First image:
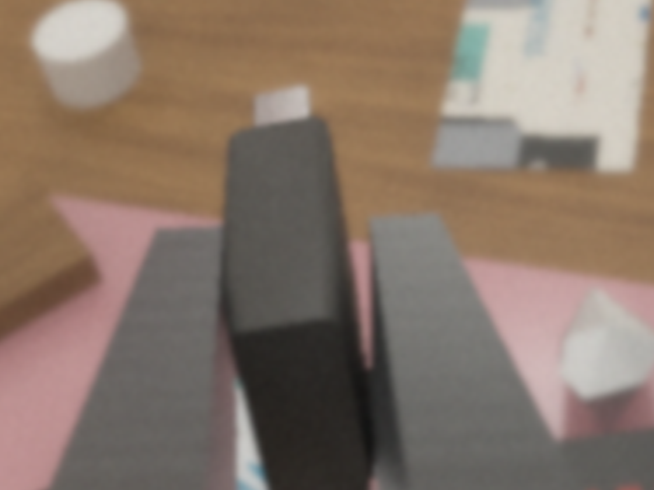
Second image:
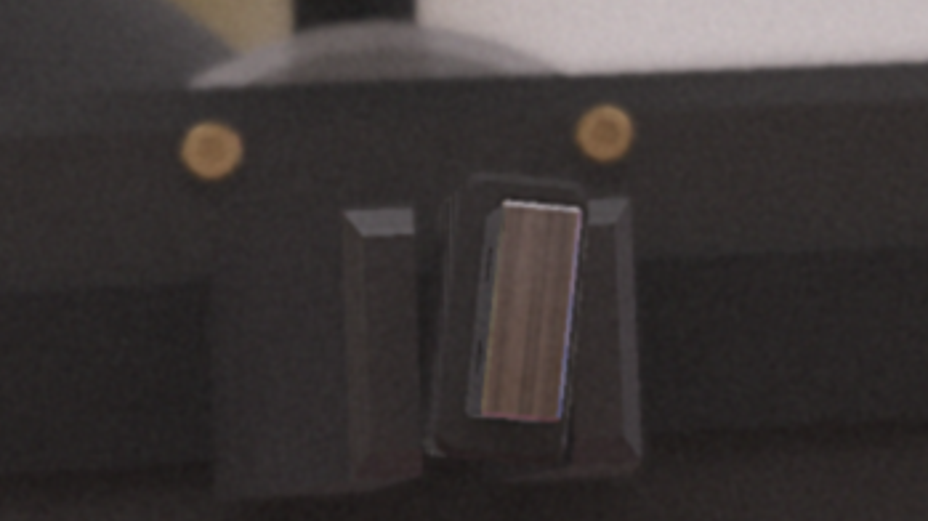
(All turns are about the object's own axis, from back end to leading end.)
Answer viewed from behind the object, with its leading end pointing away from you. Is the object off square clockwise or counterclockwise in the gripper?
counterclockwise
